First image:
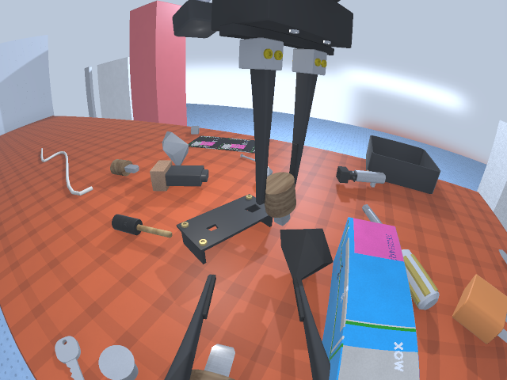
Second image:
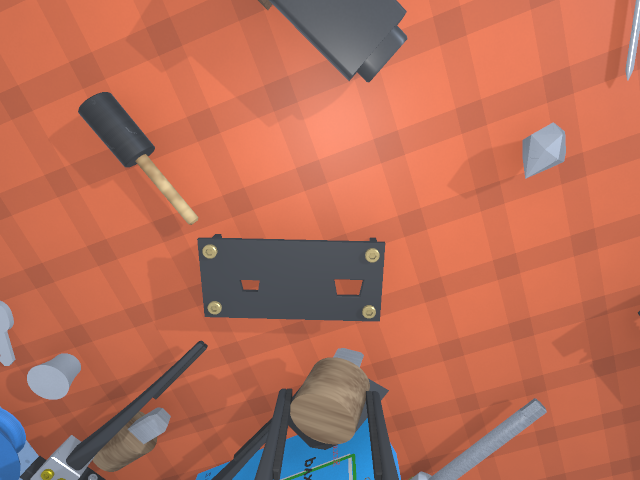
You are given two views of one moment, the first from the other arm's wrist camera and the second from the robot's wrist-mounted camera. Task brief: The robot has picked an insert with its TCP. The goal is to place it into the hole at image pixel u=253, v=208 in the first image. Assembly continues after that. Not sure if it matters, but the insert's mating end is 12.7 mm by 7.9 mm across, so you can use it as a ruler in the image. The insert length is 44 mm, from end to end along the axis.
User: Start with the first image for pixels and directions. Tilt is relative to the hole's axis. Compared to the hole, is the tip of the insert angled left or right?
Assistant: Right.
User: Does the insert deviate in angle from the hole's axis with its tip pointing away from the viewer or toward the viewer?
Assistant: Away
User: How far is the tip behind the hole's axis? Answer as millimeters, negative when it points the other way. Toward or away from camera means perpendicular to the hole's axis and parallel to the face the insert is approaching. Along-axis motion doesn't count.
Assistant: -20.3
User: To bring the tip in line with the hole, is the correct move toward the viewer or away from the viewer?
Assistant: Away
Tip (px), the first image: [283, 222]
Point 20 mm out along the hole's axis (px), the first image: [254, 189]
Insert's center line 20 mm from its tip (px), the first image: [281, 205]
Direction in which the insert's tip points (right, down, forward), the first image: [0.18, 0.74, 0.64]
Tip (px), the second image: [351, 355]
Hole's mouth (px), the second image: [348, 288]
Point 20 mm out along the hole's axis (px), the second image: [350, 309]
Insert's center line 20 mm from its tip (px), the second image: [339, 380]
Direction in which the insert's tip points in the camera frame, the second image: [0.32, -0.29, 0.90]
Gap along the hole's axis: 2.2 mm
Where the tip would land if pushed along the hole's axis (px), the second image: [351, 352]
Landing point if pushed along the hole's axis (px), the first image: [283, 224]
